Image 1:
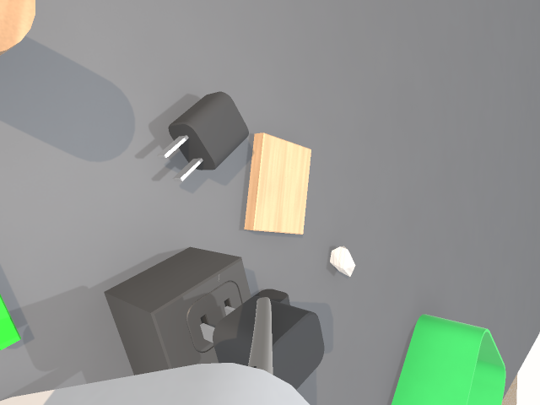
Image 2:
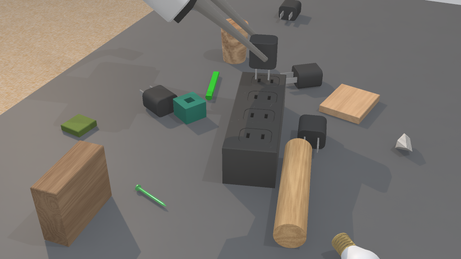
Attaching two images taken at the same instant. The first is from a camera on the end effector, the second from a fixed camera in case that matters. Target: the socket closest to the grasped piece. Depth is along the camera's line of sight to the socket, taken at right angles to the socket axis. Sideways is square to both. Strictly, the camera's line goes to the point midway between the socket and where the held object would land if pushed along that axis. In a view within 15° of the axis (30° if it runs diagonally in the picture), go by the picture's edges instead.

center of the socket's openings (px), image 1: [217, 315]
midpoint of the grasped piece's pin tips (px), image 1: [215, 321]
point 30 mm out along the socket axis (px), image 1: [271, 335]
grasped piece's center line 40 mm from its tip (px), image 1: [292, 352]
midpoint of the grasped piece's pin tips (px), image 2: [262, 78]
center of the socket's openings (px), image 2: [265, 80]
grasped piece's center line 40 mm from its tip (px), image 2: [263, 42]
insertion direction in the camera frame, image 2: [0.00, 0.83, 0.56]
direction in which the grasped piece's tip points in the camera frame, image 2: [0.00, 0.83, 0.56]
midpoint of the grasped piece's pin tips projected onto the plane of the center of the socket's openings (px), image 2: [262, 80]
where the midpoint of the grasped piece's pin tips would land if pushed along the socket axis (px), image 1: [211, 320]
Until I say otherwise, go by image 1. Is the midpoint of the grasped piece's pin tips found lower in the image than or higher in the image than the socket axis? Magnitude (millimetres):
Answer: lower, 2.5 mm
